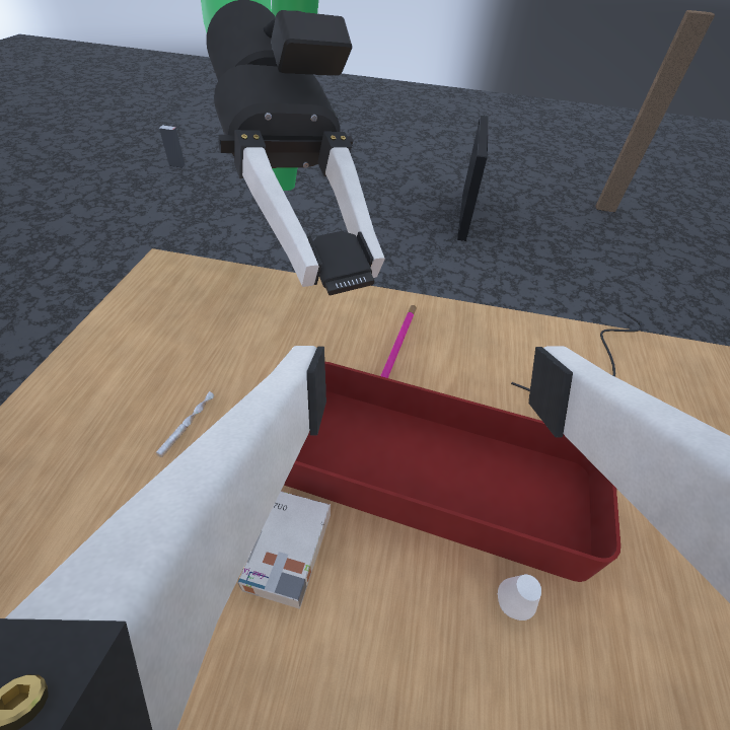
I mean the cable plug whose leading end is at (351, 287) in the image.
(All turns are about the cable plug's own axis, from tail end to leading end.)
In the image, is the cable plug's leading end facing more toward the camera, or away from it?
toward
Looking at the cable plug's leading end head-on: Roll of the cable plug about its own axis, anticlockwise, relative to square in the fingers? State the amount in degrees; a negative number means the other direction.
10.0
